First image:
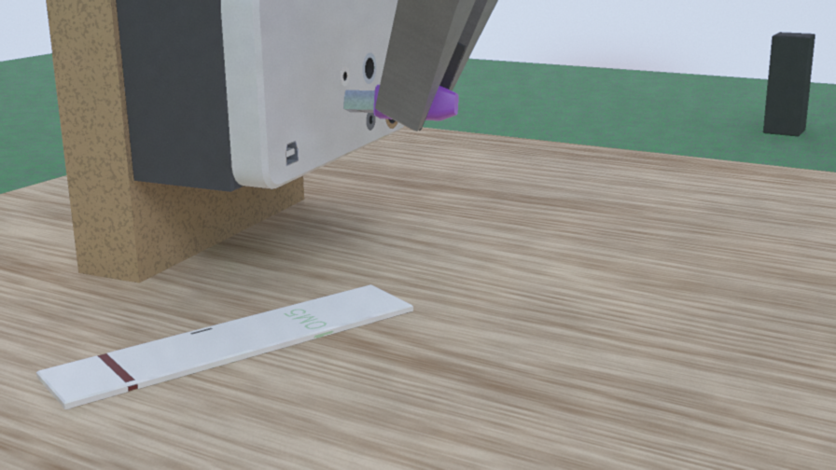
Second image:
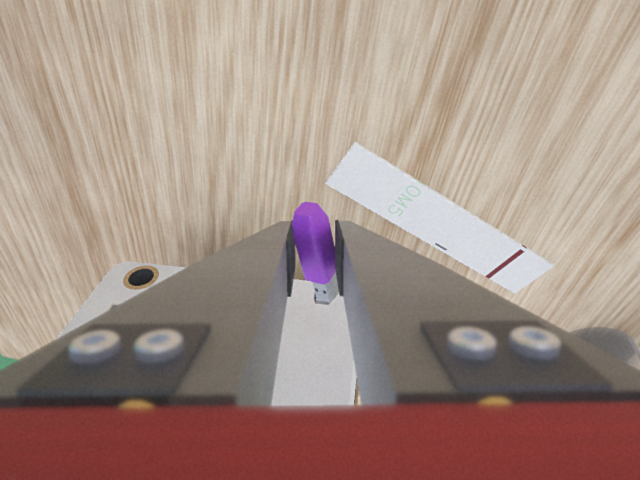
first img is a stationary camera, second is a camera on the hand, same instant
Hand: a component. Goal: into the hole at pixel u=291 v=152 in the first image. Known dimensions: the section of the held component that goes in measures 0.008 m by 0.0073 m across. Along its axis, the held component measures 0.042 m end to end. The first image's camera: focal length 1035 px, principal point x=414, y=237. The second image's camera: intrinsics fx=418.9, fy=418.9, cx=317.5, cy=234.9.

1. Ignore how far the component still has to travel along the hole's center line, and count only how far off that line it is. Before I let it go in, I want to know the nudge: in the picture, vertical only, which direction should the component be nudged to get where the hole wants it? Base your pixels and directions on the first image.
Down
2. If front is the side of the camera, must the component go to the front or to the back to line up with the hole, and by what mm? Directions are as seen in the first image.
To the back, 10 mm.
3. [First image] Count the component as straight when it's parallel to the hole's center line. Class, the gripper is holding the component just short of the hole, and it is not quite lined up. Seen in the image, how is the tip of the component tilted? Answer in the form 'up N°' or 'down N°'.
down 3°
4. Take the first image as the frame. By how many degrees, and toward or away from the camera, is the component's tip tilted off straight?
10 degrees, toward the camera.
